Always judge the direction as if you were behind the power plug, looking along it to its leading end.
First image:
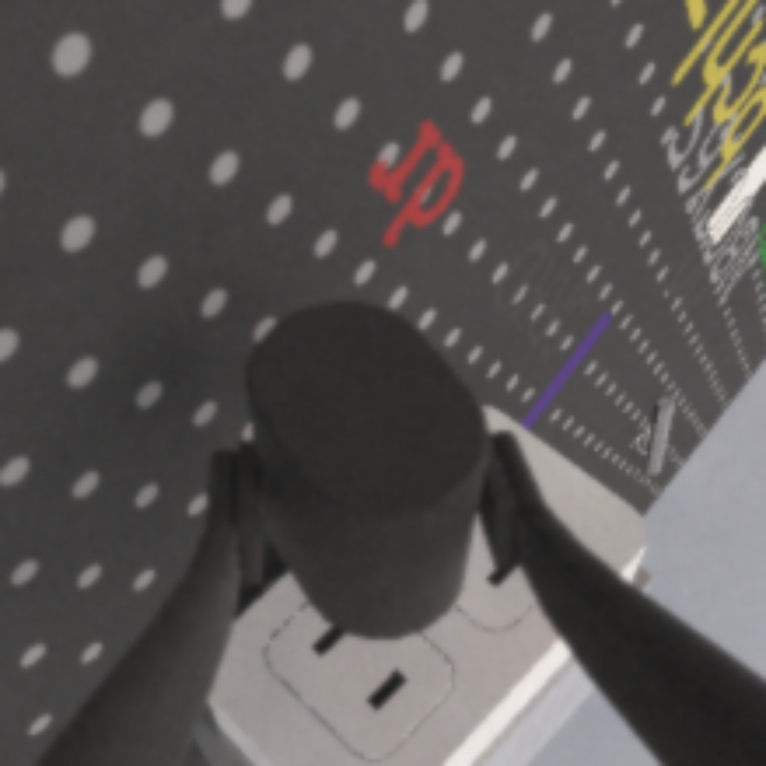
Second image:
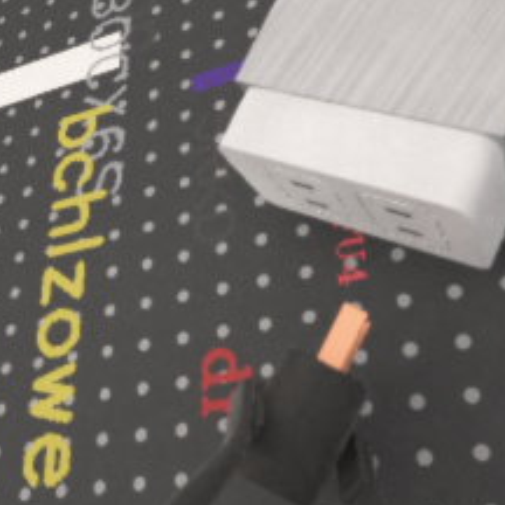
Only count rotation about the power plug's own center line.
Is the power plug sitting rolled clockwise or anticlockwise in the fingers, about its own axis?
anticlockwise
